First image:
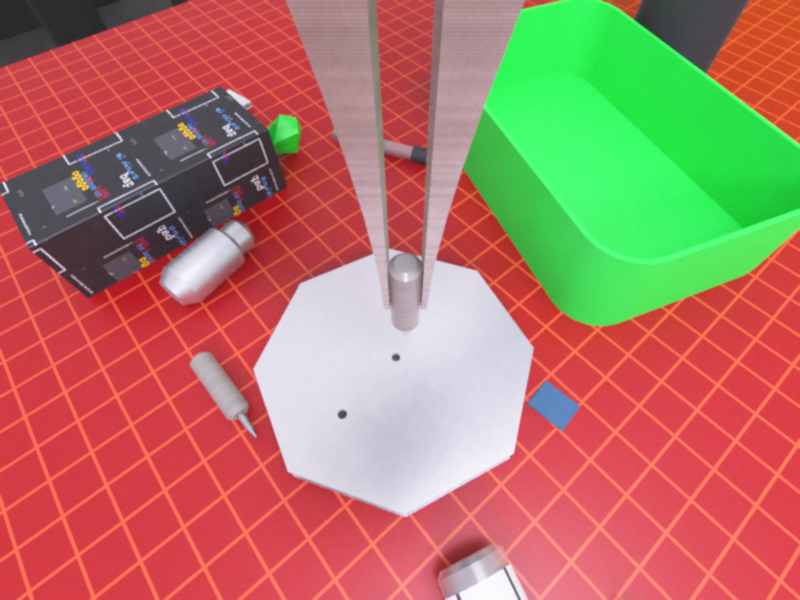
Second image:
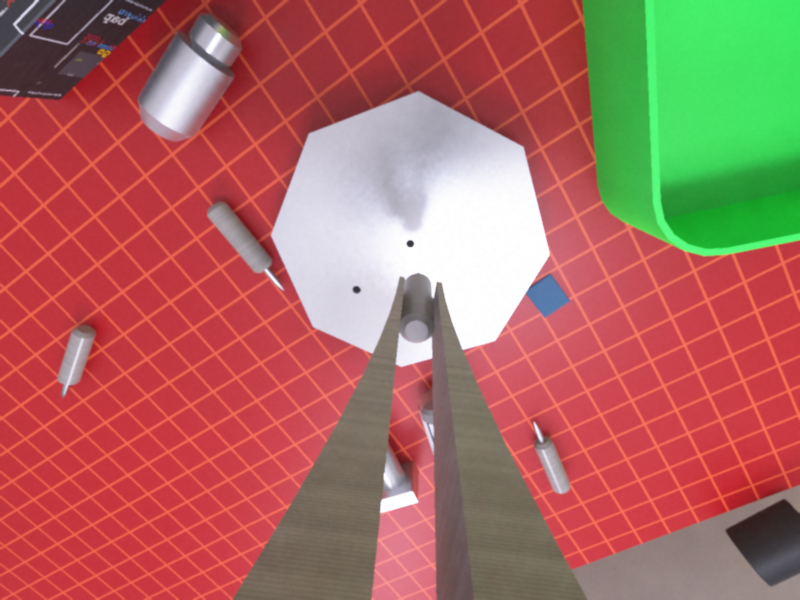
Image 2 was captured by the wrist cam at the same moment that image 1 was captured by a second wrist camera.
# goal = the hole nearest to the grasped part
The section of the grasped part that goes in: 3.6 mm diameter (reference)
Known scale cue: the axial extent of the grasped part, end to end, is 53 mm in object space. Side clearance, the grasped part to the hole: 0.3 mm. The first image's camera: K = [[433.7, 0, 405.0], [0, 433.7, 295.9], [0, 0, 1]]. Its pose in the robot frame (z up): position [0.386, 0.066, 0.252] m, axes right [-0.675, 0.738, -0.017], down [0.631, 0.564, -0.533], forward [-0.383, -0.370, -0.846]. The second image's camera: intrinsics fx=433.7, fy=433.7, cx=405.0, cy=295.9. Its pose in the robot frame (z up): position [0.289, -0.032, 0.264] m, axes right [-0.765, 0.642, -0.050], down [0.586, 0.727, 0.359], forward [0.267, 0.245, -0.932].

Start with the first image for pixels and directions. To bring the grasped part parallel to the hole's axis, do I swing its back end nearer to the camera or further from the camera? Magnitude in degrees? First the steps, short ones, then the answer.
If it were straight, the grasped part would be seen about 27° from end-on
It's seen about 25° from end-on
Its back end leans 27 - 25 = 2° nearer to the camera, so its tip points further from the camera
Answer: Further, 2 degrees

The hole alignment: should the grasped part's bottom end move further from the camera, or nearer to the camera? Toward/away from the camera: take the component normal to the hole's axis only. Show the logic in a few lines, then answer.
The first image: tip at (405, 336), hole at (395, 357)
The second image: tip at (418, 272), hole at (410, 243)
Let g be the gap along the axis, d the offset away from the first image's camera, and s the offset to the right in the first image
s ≈ 4.8 mm
In the first image it looks 8.2 mm out along the axis: 0.41 g + 0.91 d - 0.03 s = 8.2
In the second image it looks 11.1 mm out along the axis: 0.25 g - 0.97 d - 0.08 s = 11.1
Solving: g = 29.7 mm, d = -4.2 mm
Answer: Further
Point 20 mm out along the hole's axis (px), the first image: (394, 338)
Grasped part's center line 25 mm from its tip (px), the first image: (405, 307)
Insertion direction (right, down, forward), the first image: [0.02, 0.53, 0.85]
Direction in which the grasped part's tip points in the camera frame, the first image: [0.00, 0.51, 0.86]
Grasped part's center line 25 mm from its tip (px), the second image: (417, 295)
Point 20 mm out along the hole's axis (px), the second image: (408, 255)
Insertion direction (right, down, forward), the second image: [0.05, -0.36, 0.93]
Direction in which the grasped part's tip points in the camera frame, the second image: [0.04, -0.39, 0.92]
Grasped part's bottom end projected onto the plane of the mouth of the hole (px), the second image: (419, 253)
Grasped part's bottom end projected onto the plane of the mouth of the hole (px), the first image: (406, 365)

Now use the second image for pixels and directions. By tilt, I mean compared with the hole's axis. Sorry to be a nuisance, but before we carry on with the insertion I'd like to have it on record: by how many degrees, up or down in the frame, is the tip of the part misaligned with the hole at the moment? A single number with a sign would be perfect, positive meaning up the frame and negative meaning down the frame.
+2°

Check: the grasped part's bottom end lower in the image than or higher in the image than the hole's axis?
Lower
